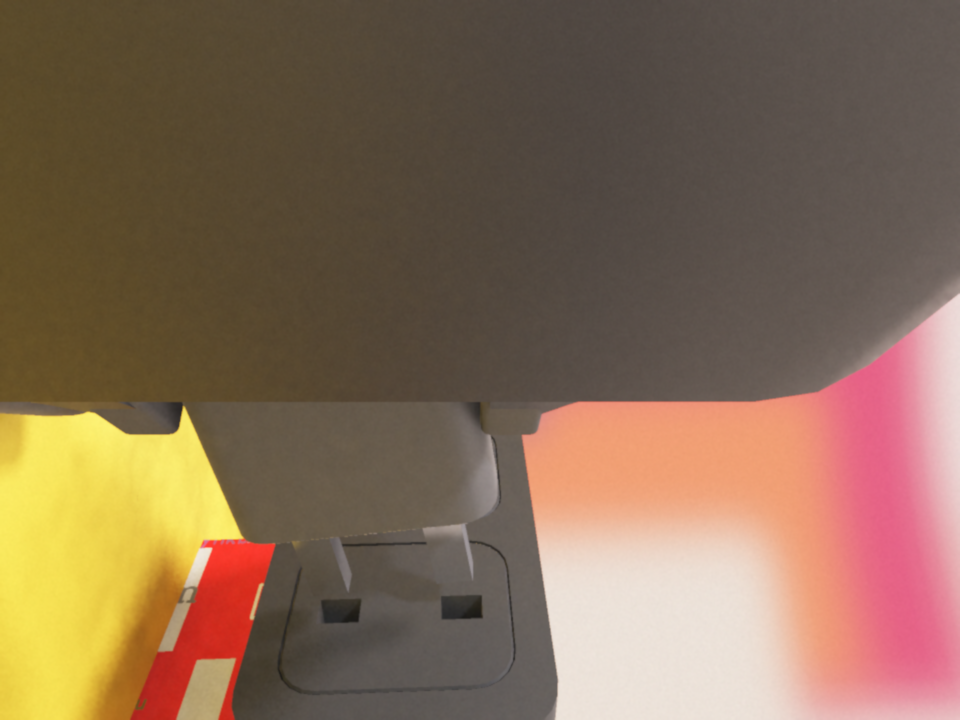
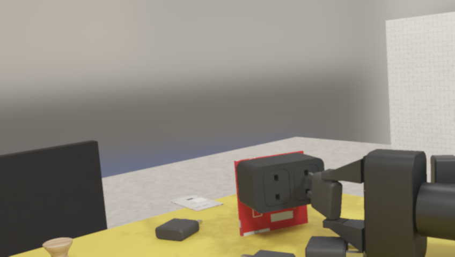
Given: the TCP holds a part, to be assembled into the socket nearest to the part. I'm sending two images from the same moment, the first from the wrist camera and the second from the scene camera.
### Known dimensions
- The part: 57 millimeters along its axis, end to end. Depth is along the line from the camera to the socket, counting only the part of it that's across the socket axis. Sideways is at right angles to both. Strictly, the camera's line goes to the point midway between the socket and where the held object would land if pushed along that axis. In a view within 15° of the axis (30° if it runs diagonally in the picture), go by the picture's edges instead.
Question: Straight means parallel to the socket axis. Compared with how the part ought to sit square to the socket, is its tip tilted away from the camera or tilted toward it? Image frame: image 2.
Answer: Toward it
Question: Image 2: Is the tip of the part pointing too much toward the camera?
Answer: Yes
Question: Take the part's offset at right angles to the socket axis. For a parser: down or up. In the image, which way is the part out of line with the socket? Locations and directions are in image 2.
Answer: down
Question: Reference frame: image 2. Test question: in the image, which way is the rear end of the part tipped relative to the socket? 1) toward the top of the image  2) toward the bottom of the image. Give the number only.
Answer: 2
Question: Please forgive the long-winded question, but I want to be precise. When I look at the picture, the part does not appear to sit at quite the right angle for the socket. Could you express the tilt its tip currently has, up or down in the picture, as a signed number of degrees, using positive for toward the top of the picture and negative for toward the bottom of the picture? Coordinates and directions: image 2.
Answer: +7°
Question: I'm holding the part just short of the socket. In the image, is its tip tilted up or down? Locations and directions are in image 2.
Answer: Up
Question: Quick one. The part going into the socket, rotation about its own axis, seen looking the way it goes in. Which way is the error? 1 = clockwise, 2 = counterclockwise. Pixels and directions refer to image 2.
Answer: 1
